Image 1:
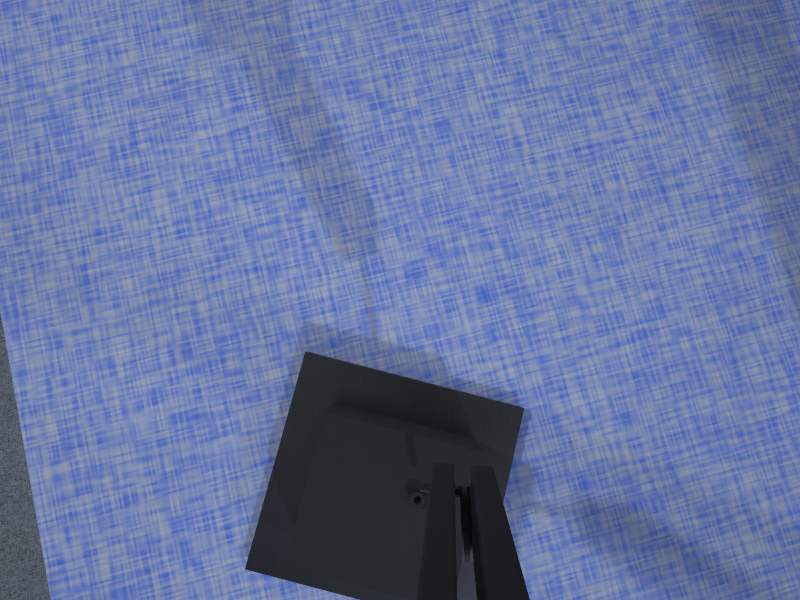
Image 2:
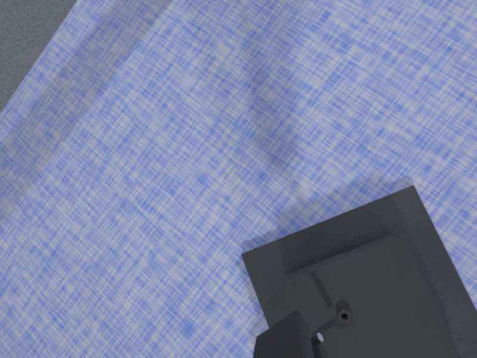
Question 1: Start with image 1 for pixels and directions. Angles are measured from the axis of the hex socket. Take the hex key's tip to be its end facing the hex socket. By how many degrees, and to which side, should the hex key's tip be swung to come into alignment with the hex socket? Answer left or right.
14 degrees, right
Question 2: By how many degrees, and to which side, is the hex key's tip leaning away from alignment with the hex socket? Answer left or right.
14 degrees, left
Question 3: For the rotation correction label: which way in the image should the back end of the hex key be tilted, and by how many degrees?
Left, 14°
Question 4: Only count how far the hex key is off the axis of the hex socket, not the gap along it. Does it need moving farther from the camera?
Yes.
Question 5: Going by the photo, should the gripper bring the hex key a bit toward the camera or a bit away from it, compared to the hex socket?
A bit away from the camera, 6 mm.
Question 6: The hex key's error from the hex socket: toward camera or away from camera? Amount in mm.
Toward camera, 6 mm.
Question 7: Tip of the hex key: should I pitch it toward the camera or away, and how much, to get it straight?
Toward, 15°
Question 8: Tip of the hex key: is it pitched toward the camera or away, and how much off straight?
Away, 15°
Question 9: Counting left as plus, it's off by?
-3 mm
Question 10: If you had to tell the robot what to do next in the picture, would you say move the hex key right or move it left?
I'd say move it left.
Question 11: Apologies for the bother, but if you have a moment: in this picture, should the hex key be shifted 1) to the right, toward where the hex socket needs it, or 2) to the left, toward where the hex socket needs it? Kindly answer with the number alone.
2
